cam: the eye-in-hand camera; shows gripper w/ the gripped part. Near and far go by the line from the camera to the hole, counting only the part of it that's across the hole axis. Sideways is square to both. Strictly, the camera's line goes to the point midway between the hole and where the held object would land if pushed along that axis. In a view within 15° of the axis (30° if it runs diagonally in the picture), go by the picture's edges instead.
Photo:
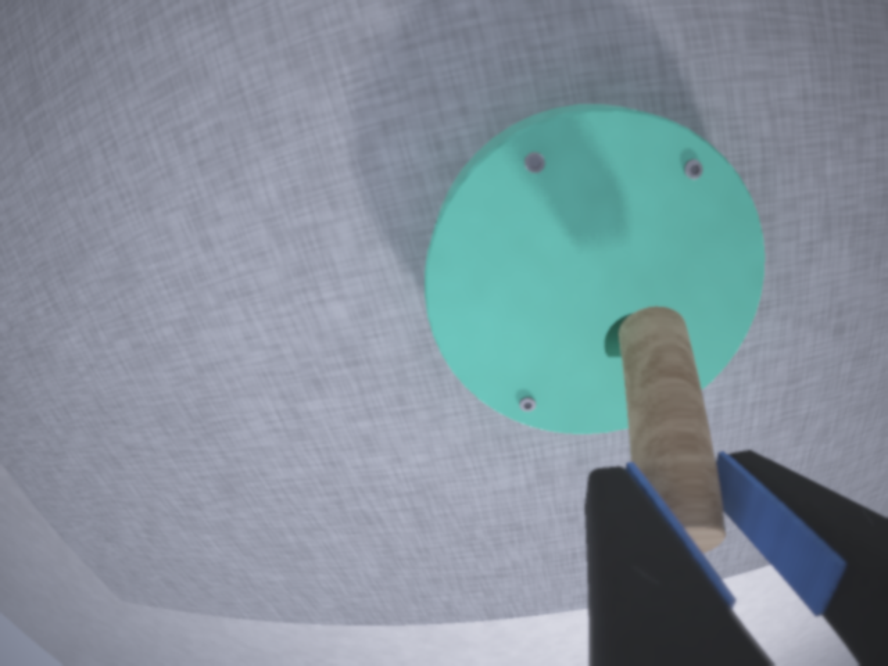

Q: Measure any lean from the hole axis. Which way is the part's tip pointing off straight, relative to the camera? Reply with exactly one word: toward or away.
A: toward

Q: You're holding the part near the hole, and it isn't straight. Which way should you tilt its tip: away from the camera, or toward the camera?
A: away
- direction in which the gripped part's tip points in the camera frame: [0.16, -0.70, 0.69]
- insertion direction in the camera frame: [0.07, -0.49, 0.87]

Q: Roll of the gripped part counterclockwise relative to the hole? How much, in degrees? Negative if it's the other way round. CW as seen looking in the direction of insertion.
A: -1.6
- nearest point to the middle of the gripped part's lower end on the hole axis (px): (647, 366)
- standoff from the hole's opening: 11.9 mm
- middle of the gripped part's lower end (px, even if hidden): (652, 331)
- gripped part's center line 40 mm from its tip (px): (676, 490)
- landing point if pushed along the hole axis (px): (638, 307)

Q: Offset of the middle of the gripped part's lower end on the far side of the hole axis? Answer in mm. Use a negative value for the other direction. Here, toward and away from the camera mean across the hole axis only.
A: -8.0

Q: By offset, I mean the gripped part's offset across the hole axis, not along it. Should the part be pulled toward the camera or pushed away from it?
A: pushed
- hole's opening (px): (634, 341)

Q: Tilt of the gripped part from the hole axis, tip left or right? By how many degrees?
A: right, 13.9°

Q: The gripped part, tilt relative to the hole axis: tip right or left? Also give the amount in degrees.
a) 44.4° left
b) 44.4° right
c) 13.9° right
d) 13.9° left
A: c
